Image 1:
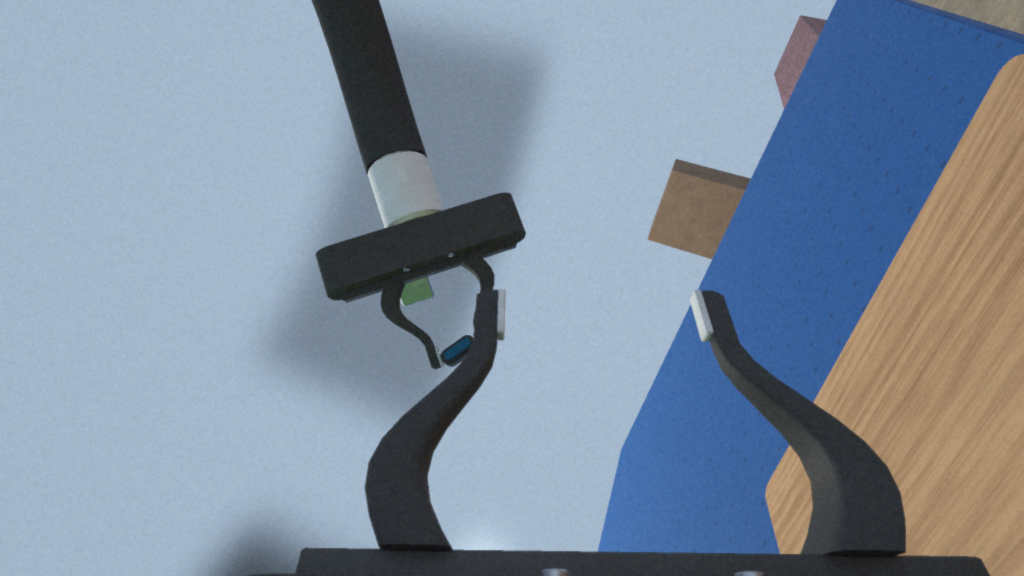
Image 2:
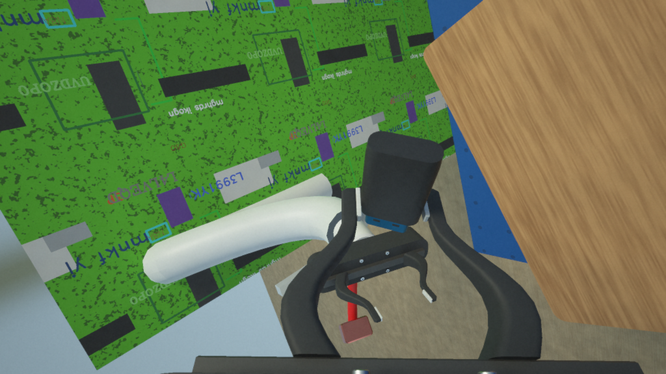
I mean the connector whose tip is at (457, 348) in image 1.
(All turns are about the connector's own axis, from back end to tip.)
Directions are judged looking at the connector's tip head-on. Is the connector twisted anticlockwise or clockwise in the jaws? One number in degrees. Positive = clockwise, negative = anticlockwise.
-17
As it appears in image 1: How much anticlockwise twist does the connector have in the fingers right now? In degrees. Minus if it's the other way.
17
